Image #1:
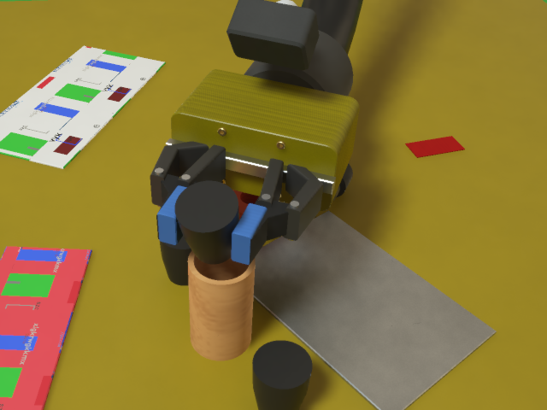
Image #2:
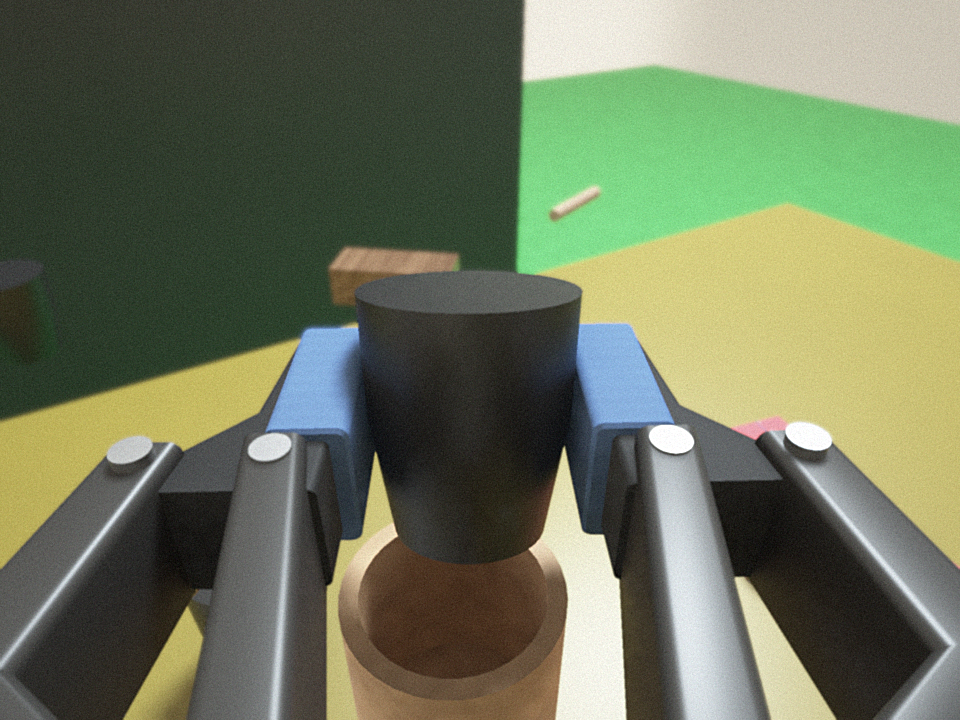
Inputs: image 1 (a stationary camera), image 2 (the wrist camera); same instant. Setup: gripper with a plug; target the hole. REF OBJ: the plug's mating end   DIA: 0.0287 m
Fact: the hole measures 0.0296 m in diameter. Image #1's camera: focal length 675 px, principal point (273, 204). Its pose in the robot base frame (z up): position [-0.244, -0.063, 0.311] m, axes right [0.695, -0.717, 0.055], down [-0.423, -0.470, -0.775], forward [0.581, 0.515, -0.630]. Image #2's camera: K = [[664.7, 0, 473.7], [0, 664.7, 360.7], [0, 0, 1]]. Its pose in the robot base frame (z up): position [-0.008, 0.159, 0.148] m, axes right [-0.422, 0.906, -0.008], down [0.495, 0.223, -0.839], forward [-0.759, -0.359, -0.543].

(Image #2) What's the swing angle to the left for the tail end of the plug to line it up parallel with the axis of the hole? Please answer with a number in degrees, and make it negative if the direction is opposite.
+1
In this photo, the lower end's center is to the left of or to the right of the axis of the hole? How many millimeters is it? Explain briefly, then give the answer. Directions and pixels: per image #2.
Lower end at (469, 520), hole at (453, 589)
Gap along the axis ≈ 12.1 mm
Pushed straight in, it lands at (470, 574)
Its miss has a component of 17.8 px to the right
Scale that way ≈ 6.33 px/mm
Offset = 17.8 / 6.33 = 2.8 mm
Final answer: Right, 2.8 mm
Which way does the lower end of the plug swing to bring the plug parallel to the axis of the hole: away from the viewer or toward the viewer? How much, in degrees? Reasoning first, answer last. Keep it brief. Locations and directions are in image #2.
If it were straight, the plug would be seen about 44° from end-on
It's seen about 60° from end-on
Its tail end leans 60 - 44 = 16° away from the viewer, so its lower end points toward the viewer
Final answer: Away, 16°
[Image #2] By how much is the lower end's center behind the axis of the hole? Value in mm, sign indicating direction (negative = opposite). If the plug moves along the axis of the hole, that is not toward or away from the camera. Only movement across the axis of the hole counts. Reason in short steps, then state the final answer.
Image #2: lower end at (469, 520), hole at (453, 589)
Image #1: lower end at (214, 245), hole at (221, 260)
Let g be the gap along the axis, d the offset away from image #2's camera, and s the offset to the right in image #2
s ≈ 2.8 mm
In image #2 it looks 9.6 mm out along the axis: 0.62 g + 0.79 d - 0.02 s = 9.6
In image #1 it looks 7.6 mm out along the axis: 0.72 g - 0.65 d + 0.24 s = 7.6
Solving: g = 12.1 mm, d = 2.7 mm
Final answer: +2.7
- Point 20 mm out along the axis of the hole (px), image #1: (221, 232)
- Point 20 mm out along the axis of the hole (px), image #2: (449, 496)
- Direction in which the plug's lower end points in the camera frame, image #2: [0.00, 0.96, 0.29]
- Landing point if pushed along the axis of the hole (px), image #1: (214, 262)
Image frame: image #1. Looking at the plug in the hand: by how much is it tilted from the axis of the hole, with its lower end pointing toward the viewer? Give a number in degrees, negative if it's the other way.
-15
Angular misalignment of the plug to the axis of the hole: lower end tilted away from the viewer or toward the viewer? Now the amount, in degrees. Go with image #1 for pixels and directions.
Away, 15°
